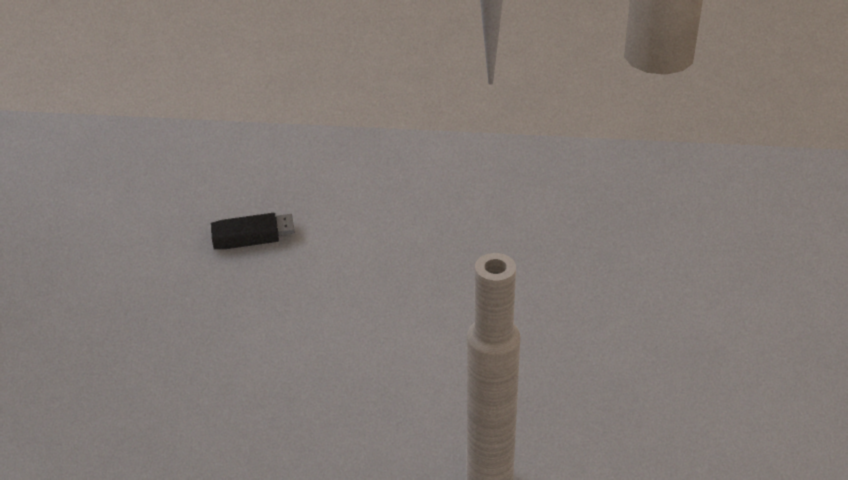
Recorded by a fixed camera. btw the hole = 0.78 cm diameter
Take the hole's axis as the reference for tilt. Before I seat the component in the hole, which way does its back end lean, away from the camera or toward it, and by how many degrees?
Away from the camera, by 9 degrees.
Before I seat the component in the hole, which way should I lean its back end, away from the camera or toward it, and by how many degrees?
Toward the camera, by 9 degrees.
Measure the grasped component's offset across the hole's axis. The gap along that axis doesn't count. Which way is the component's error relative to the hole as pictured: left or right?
Left
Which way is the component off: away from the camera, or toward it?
away
